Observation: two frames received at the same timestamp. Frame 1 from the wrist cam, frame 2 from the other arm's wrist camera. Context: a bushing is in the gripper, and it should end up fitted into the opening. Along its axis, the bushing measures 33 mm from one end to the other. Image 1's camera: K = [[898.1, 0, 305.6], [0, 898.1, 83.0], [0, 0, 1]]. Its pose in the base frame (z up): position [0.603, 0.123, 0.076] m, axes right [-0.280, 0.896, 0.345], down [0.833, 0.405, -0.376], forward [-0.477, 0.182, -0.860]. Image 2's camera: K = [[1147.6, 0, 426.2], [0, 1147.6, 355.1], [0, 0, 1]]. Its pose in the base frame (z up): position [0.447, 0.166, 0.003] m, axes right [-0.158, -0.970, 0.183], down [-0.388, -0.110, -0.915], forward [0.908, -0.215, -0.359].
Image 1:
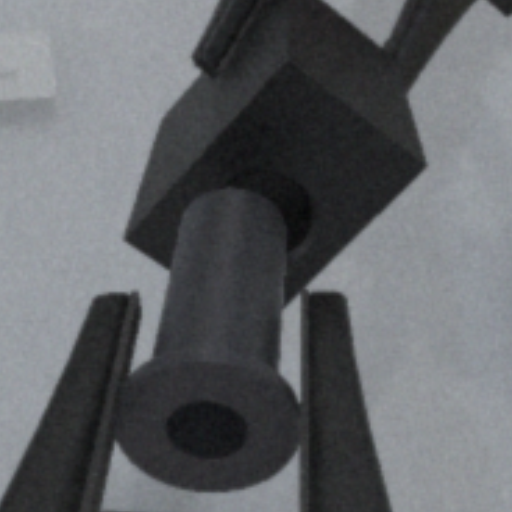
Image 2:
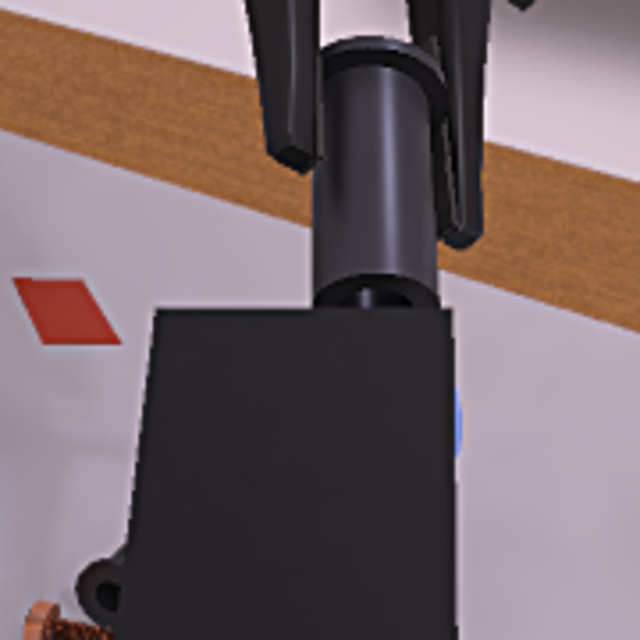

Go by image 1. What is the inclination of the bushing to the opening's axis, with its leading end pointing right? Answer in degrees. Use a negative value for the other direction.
1

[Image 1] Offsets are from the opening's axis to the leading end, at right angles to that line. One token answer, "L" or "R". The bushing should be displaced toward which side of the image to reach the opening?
R

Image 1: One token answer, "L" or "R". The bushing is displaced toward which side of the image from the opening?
L

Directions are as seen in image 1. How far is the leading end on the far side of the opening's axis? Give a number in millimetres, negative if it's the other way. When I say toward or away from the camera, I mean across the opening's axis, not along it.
-5

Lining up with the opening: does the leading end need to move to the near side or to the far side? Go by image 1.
far side

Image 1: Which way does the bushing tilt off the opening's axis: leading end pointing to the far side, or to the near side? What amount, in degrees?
6° to the near side
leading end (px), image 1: x=233, y=231
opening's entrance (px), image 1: x=263, y=220
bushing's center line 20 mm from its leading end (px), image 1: x=219, y=338
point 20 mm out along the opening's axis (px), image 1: x=258, y=301
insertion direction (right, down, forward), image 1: [-0.01, -0.39, 0.92]
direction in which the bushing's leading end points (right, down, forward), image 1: [0.01, -0.48, 0.88]
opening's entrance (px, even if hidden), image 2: x=318, y=408
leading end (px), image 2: x=375, y=311
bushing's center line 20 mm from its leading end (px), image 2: x=372, y=173
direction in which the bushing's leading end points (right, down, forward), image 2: [0.04, 0.85, -0.53]
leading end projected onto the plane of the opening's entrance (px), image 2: x=373, y=403
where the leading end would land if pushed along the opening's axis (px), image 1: x=238, y=191
